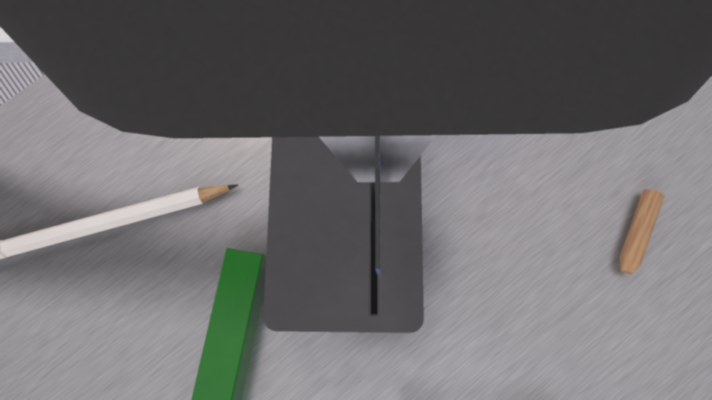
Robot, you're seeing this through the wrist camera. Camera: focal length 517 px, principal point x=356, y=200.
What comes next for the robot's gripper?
Tilt the held plastic card's rear end 2.8 degrees toward the top of the picture, pivoting on its bottom. Move the held plastic card 2.6 mm left and 11.3 mm toward the bottom of the picture. Then push it straight in.

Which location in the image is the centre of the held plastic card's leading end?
x=379, y=203

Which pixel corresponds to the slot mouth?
x=374, y=246

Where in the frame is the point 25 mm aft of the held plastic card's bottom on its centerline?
x=379, y=190

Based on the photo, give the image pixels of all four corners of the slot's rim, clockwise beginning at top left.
x=371, y=182, x=377, y=182, x=377, y=314, x=370, y=314

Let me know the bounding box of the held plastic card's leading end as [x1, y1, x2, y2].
[377, 135, 381, 274]

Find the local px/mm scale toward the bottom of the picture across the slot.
2.4

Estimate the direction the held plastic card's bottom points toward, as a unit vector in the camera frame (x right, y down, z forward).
[0.05, 0.17, 0.98]

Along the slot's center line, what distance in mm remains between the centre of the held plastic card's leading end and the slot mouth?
Unclear when looking along the axis: about 29 to 51 mm. A side view would settle it.

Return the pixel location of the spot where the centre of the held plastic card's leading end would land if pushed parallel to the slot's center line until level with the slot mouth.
x=380, y=220
